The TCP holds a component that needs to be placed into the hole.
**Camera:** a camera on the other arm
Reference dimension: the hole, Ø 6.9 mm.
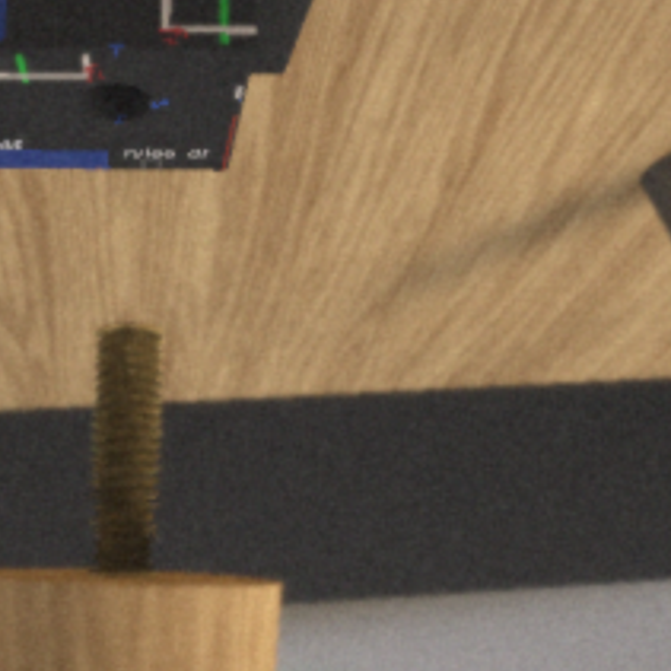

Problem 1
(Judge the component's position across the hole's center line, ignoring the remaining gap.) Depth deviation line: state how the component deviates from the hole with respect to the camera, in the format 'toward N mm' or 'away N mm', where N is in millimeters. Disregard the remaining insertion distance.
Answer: toward 2.8 mm

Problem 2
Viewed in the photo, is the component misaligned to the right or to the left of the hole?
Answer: Right
